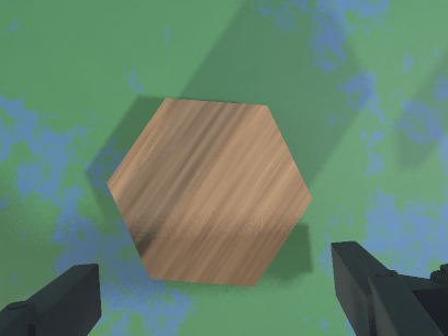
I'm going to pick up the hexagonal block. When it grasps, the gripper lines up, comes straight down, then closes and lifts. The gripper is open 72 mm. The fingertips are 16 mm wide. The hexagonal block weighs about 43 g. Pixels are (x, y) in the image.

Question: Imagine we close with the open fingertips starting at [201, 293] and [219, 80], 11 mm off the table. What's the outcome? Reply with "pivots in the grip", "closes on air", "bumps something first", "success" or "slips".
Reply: success
